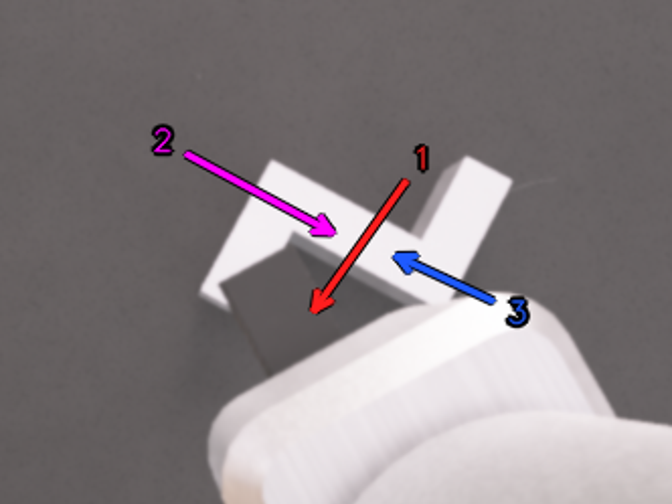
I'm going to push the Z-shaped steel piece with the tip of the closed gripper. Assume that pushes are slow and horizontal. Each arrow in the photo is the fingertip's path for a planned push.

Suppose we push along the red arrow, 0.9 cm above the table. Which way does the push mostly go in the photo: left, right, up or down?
down

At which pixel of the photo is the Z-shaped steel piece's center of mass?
[349, 239]

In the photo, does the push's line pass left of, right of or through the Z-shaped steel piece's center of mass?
Right of it

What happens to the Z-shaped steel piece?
It slides, and turns clockwise by about 35° (seen from above).
